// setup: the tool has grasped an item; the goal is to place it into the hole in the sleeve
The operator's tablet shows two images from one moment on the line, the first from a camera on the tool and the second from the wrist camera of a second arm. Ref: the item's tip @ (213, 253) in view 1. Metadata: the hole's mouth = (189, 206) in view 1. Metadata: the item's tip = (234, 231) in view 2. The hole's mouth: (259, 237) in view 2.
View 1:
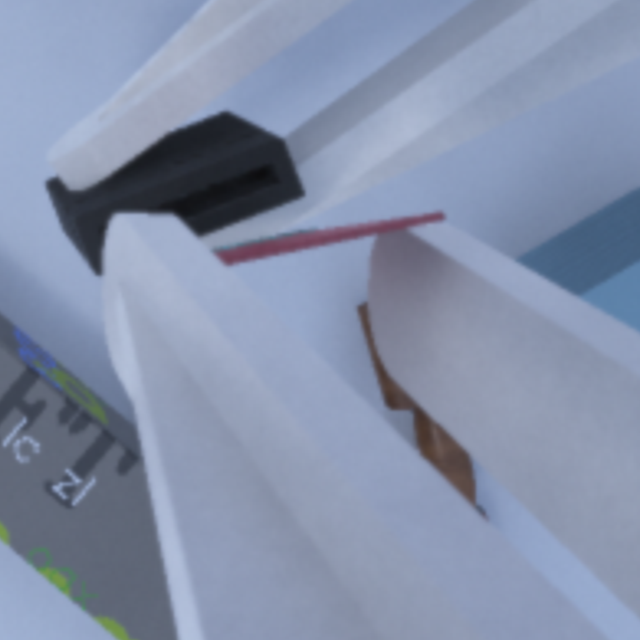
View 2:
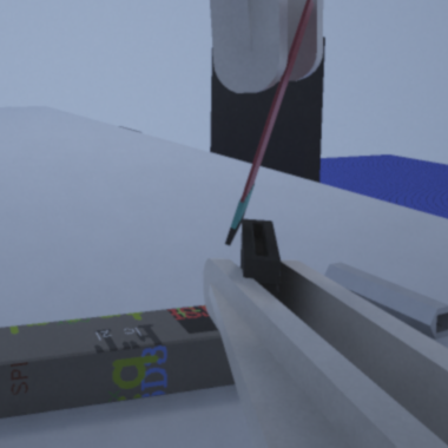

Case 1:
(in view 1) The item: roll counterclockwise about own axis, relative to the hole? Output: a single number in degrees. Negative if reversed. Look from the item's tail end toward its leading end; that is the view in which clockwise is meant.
-8.9

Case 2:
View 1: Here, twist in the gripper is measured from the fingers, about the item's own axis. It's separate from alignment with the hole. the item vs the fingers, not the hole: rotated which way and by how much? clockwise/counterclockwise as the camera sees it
counterclockwise, 13.4°

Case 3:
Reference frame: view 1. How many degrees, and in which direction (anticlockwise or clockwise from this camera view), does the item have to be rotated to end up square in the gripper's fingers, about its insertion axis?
13.4°, clockwise

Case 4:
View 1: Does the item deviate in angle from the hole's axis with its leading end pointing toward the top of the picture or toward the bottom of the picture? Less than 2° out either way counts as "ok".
Down

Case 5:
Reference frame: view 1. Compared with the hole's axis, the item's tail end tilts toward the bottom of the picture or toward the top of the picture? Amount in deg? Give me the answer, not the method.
Up, 13.9°

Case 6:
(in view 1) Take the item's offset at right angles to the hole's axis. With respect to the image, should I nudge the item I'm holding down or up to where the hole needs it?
up

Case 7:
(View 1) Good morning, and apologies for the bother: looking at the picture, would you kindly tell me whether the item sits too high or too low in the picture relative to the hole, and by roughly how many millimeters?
Too low, by 5.0 mm

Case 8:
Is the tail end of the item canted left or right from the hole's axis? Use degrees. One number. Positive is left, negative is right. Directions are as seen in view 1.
5.2
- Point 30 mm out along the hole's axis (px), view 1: (269, 272)
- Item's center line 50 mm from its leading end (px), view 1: (313, 242)
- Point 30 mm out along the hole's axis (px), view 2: (264, 106)
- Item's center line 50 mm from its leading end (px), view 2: (306, 14)
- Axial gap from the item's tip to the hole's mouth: 1.1 mm
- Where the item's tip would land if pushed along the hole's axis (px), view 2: (234, 236)
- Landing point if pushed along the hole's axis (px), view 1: (210, 251)
